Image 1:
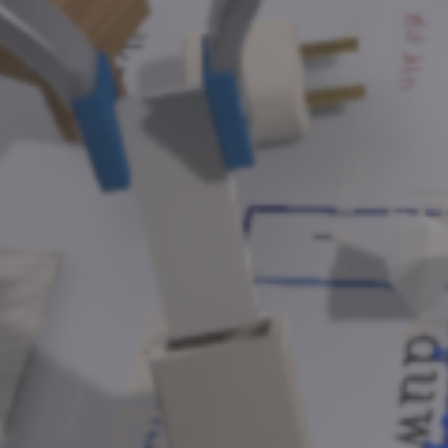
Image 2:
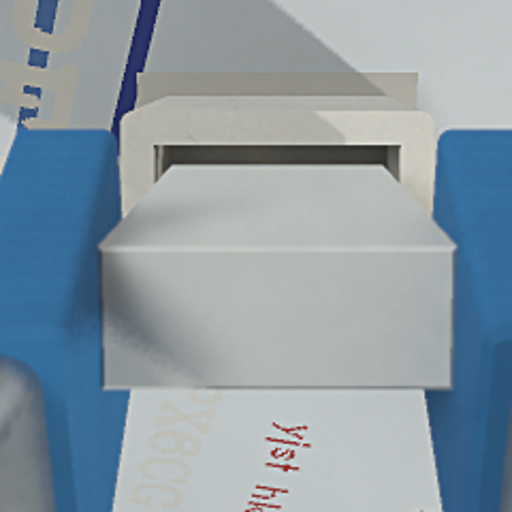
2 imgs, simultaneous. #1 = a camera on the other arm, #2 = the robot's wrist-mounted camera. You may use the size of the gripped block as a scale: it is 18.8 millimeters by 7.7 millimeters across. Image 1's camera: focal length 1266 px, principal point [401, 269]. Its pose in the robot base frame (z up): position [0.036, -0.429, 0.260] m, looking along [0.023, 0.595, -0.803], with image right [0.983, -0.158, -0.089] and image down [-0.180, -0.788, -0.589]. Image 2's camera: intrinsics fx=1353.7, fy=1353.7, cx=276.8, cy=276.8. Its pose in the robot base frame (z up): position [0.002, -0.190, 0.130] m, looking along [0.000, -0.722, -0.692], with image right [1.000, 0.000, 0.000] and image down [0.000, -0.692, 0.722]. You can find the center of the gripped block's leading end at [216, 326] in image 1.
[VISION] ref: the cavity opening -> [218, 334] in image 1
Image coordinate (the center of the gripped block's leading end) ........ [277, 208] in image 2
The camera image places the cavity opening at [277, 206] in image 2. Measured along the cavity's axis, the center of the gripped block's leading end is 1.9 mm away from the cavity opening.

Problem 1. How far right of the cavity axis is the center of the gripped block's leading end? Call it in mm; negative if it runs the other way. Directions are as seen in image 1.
0.0

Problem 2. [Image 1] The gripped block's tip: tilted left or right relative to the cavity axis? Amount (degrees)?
0°

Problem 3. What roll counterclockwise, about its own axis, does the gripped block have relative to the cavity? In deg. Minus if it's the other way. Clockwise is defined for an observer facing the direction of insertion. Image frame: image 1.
0

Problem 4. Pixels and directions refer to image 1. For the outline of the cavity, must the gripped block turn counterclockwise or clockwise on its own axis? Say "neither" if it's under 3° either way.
neither

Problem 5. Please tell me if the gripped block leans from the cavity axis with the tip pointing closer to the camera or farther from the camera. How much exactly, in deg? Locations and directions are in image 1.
0°
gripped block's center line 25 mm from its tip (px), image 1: [190, 213]
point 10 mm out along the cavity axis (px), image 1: [208, 290]
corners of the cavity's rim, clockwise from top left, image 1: [168, 335], [270, 317], [269, 334], [163, 353]
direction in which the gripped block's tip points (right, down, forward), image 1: [0.17, 0.94, 0.29]
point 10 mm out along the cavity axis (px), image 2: [277, 219]
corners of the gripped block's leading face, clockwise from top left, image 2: [171, 165], [383, 165], [381, 251], [172, 251]
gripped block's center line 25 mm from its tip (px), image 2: [277, 249]
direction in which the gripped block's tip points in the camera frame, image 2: [0.00, -0.17, 0.99]
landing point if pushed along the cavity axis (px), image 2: [277, 206]
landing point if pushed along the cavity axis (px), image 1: [218, 334]
